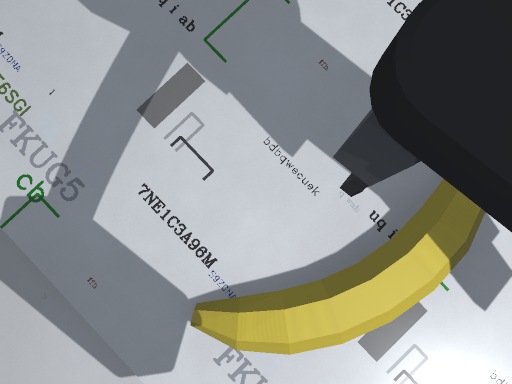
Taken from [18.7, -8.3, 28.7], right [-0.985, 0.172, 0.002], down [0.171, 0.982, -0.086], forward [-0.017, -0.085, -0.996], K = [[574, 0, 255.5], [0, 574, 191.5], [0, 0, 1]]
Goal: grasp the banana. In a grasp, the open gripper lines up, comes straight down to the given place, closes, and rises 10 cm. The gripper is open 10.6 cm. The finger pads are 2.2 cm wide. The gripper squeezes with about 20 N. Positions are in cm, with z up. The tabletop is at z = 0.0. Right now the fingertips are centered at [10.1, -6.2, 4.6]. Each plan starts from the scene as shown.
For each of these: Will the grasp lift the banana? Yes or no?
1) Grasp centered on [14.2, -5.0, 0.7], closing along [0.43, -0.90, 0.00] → Yes
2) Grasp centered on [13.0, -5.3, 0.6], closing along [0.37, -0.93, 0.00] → Yes
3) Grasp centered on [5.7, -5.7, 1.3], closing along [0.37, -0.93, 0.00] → No
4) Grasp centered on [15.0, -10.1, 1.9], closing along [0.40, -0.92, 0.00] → No
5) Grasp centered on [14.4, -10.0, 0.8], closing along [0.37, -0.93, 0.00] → No
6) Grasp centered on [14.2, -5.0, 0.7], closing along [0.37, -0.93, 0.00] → Yes
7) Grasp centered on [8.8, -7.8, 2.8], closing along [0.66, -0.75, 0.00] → No
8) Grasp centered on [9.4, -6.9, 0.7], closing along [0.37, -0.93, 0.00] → Yes
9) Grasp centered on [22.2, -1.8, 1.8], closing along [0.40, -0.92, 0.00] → No
